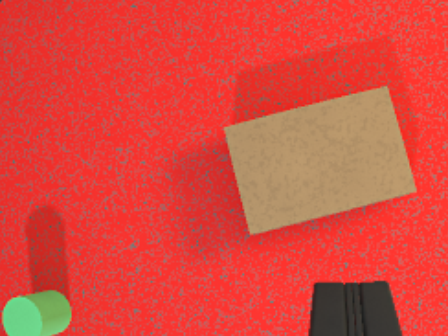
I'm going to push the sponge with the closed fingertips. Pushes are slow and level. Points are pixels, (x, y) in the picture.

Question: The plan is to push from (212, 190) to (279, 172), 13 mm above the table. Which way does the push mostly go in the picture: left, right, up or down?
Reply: right

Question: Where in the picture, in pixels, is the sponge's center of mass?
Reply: (319, 161)

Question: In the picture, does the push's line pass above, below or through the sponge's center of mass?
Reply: Through it

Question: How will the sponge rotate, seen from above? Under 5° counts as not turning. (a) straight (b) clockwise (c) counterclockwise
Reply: a
